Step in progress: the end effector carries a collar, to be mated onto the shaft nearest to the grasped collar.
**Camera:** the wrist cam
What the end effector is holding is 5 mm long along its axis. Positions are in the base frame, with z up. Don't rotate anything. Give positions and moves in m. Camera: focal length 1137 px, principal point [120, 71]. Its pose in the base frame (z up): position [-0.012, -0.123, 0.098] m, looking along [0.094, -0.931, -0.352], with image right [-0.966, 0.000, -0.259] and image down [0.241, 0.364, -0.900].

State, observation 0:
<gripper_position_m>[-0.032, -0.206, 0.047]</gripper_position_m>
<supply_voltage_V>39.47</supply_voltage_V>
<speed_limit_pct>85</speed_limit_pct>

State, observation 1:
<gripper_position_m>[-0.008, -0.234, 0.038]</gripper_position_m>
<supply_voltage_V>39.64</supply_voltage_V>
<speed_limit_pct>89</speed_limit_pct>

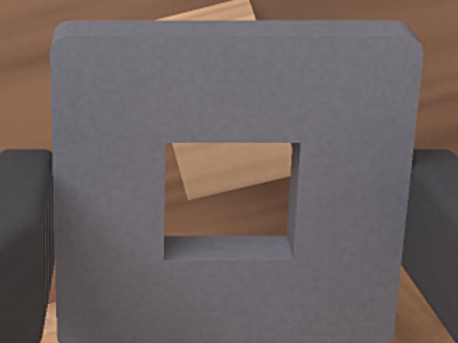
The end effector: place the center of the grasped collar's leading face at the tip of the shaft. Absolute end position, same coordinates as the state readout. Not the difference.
[-0.009, -0.244, 0.038]

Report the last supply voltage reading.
39.64 V

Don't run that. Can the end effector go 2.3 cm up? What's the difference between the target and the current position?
[0.000, 0.000, 0.023]
